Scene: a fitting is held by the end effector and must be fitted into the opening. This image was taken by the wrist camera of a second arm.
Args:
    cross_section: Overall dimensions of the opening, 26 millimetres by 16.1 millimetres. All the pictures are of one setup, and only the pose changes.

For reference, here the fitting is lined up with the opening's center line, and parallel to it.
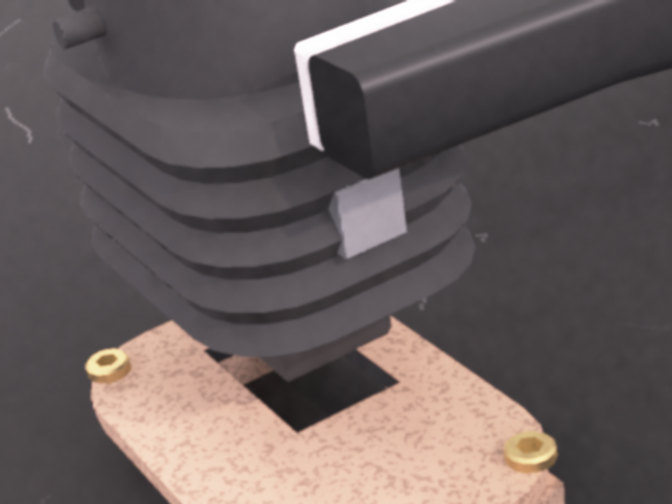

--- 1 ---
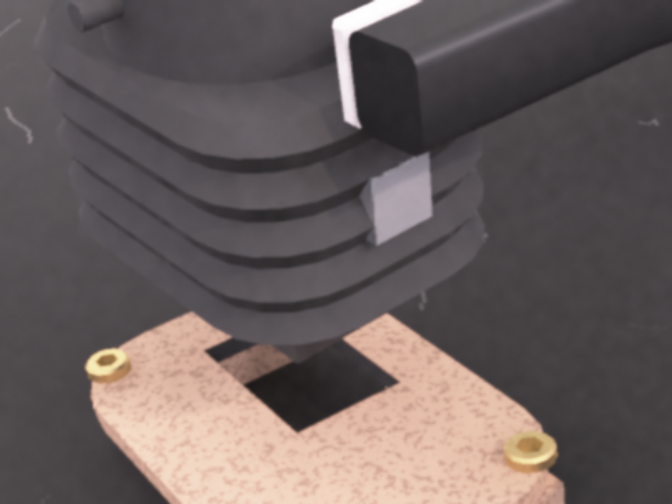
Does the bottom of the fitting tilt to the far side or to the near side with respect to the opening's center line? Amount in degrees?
far side, 4°

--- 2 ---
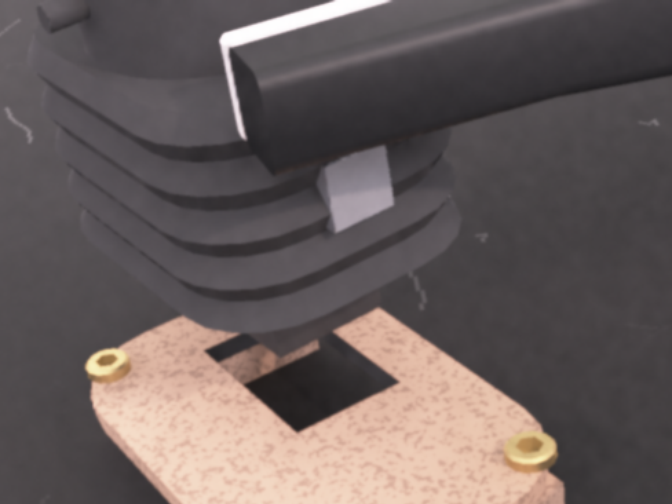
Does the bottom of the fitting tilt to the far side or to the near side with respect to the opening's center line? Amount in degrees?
far side, 1°

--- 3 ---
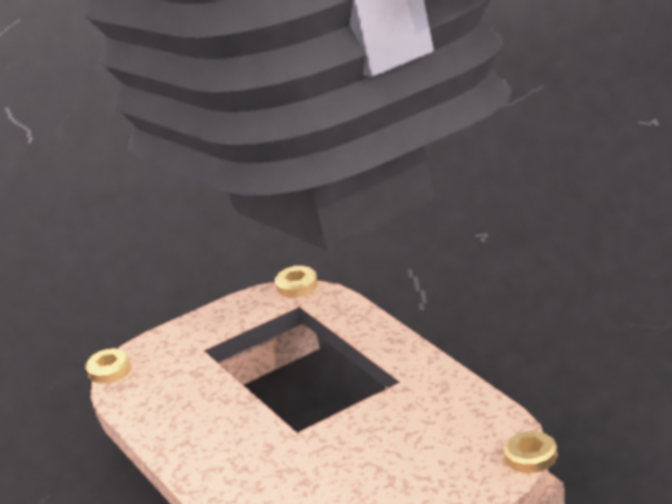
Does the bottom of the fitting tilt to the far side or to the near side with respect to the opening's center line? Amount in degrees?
near side, 8°

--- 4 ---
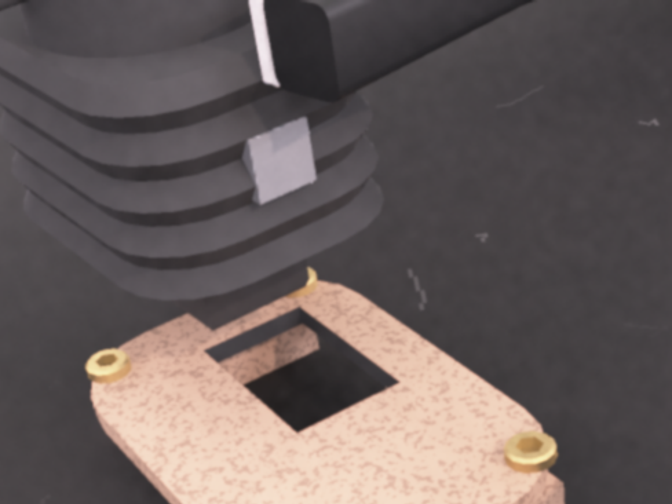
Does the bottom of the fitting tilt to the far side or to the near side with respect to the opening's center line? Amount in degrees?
near side, 1°

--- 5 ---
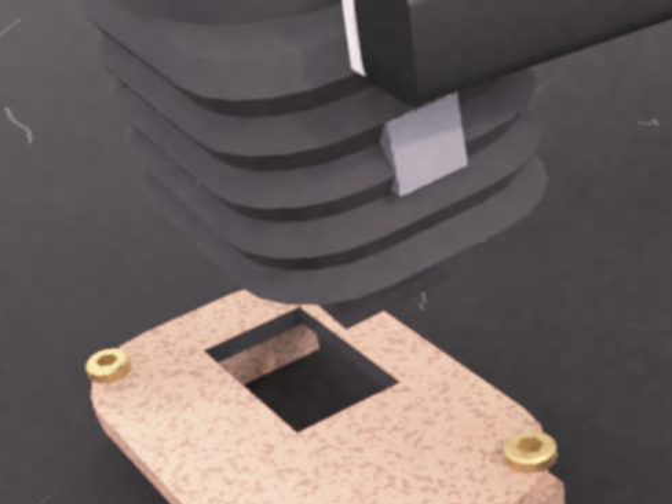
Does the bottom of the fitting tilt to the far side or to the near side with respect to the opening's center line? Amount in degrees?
far side, 2°

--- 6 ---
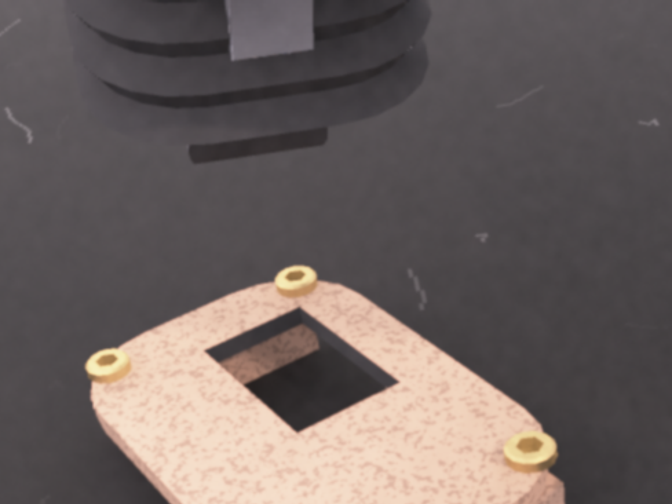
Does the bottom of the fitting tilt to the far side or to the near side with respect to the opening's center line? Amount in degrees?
far side, 13°

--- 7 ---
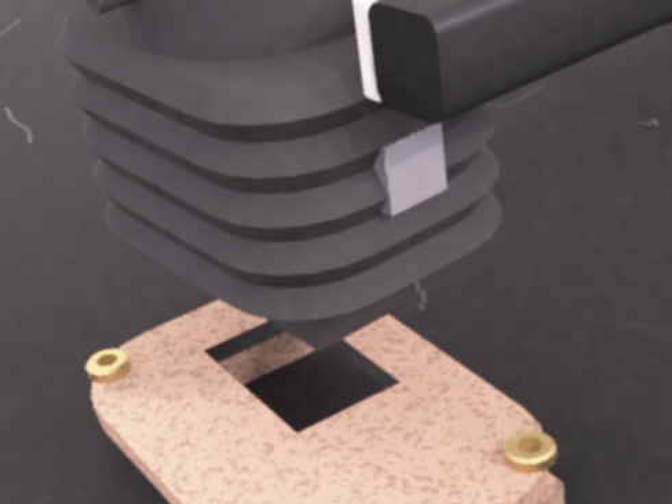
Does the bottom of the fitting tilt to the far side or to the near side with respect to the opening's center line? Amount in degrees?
near side, 1°
